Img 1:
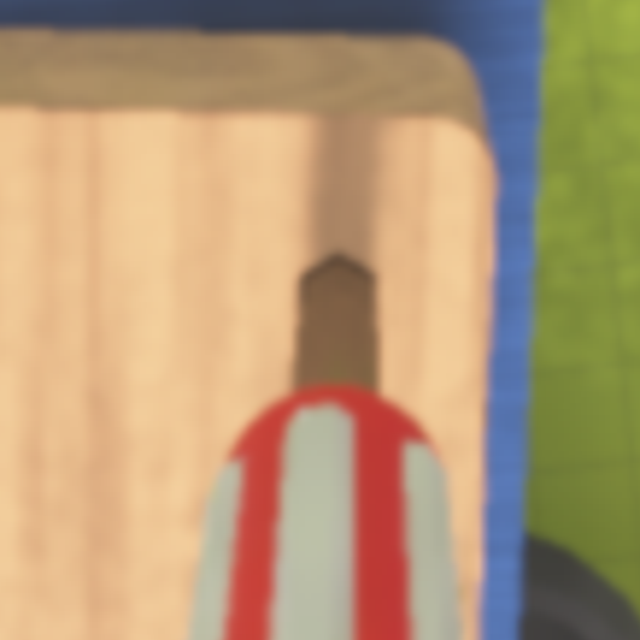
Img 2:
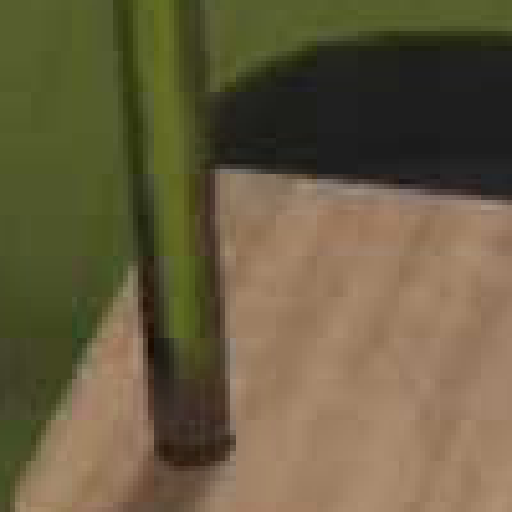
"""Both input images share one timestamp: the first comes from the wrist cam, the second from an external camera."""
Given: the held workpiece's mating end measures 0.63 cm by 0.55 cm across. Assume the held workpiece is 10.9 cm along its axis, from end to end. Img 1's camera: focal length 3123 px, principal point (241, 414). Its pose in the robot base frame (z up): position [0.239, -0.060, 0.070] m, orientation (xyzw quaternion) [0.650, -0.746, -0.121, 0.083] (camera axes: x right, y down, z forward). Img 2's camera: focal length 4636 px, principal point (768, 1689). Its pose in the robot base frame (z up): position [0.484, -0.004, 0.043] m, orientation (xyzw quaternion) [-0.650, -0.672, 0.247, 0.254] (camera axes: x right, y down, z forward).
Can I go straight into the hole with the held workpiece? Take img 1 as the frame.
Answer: Yes. It's lined up and straight, so push it straight in.
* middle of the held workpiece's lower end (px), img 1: (338, 300)
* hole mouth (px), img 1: (338, 297)
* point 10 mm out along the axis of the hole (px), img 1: (337, 332)
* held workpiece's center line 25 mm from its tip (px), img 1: (336, 395)
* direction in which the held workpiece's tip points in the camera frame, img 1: [0.04, -0.29, 0.96]
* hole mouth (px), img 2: (193, 444)
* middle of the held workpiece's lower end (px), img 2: (191, 432)
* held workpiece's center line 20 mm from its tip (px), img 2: (172, 195)
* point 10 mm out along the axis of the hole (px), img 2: (183, 328)
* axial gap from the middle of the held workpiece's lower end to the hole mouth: 1 mm
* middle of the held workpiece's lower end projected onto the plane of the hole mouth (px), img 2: (192, 444)
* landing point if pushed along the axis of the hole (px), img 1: (338, 297)

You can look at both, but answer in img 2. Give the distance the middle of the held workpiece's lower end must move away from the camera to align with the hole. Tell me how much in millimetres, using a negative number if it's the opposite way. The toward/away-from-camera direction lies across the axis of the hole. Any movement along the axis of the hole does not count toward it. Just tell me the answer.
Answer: 0
